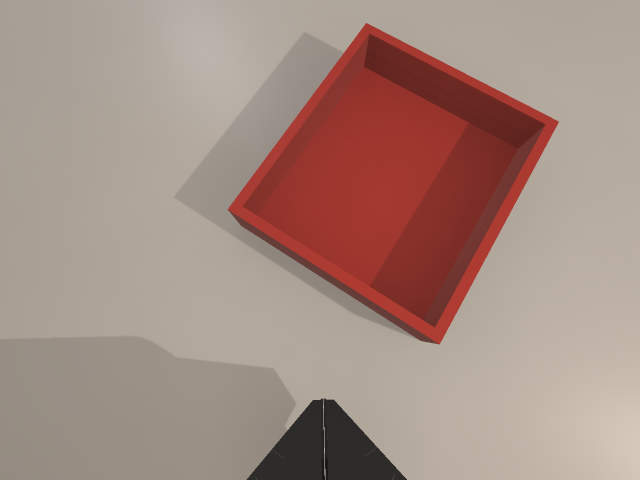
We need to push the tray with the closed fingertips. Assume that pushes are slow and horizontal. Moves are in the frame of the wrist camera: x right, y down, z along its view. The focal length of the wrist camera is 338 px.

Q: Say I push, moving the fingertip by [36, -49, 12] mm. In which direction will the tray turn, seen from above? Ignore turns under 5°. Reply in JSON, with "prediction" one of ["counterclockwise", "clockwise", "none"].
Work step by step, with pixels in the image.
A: The push goes from [323, 410] to [417, 266].
In the image, it goes mostly up.
The center of mass is at [390, 180]. Projected to the push's height, it's at [393, 173].
The push's line passes right of the center of mass.
Pushing up, right of the center of mass, turns it counterclockwise.
Answer: {"prediction": "counterclockwise"}

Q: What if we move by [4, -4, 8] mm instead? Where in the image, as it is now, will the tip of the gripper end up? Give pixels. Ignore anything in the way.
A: [333, 390]

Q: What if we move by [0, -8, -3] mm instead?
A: [324, 390]

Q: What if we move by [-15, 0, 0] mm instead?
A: [281, 410]
